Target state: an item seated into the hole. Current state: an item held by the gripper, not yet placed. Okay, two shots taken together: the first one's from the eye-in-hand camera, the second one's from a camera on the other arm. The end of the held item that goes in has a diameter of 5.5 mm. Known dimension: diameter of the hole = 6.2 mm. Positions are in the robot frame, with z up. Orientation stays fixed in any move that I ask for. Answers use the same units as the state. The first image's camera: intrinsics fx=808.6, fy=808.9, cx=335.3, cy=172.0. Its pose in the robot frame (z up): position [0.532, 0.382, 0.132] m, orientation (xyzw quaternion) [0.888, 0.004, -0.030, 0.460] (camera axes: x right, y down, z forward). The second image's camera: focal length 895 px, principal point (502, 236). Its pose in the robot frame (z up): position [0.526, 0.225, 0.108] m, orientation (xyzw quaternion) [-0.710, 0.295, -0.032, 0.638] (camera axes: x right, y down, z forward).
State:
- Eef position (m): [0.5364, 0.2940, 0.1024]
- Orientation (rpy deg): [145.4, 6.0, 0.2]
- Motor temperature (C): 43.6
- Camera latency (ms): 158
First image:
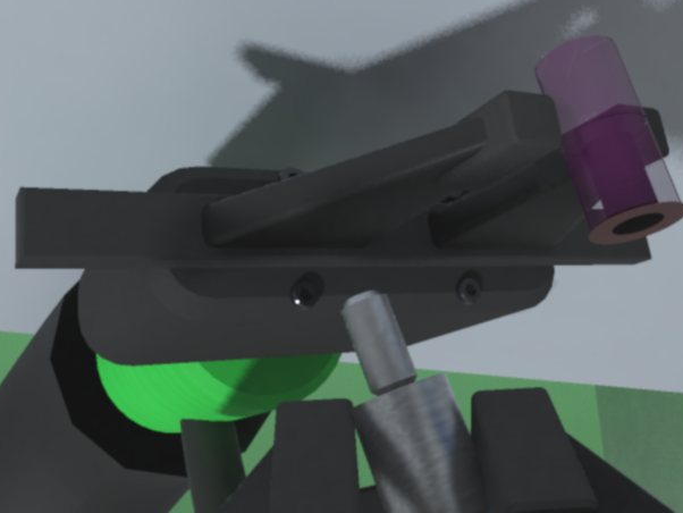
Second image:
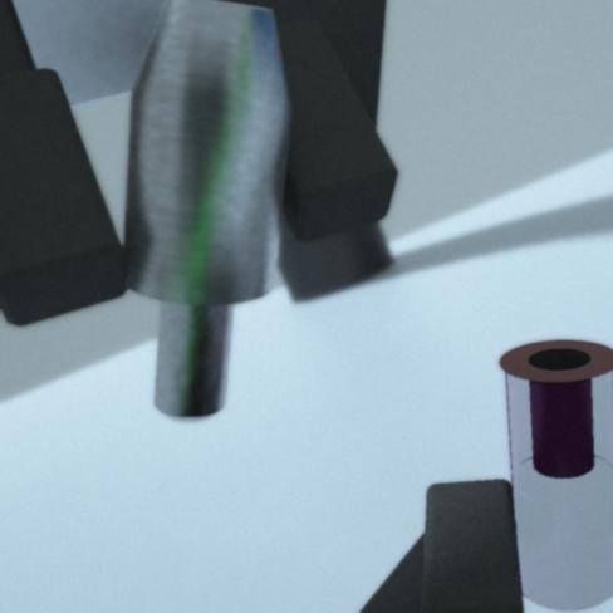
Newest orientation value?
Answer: [145.4, 6.0, 0.2]
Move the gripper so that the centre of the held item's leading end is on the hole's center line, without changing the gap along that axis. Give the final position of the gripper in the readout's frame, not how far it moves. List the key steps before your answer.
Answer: Now at [0.5364, 0.2940, 0.1024]
Move by [0.0331, -0.0006, -0.0082]
x: 0.5364 + 0.0331 = 0.5695
y: 0.2940 - 0.0006 = 0.2934
z: 0.1024 - 0.0082 = 0.0942
=> [0.5695, 0.2934, 0.0942]
